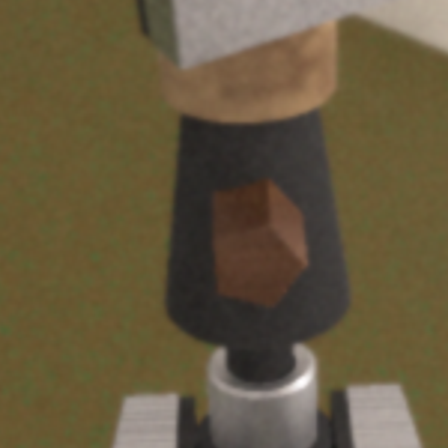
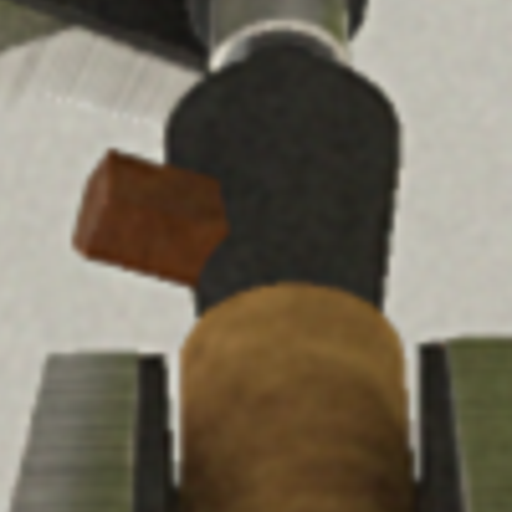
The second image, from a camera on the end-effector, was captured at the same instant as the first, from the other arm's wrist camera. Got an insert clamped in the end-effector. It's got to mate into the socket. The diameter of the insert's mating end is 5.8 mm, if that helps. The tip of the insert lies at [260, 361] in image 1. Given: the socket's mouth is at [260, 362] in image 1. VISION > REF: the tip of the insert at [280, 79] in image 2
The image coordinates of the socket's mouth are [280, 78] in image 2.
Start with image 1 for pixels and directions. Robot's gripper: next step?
It's lined up and straight, so slide it straight in.

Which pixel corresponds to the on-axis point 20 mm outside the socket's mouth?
[251, 149]

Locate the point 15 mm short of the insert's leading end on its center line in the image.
[253, 204]

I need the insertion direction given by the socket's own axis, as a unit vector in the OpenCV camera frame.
[0.03, 0.85, 0.52]

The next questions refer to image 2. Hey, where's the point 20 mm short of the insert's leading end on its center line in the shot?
[289, 298]

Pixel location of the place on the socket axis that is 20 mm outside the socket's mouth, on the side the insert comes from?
[289, 297]

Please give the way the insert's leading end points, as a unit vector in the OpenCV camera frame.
[-0.02, -0.70, 0.71]

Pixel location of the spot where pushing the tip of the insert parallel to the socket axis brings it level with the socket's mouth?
[280, 78]

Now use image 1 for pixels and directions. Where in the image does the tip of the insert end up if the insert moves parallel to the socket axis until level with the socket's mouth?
[260, 362]
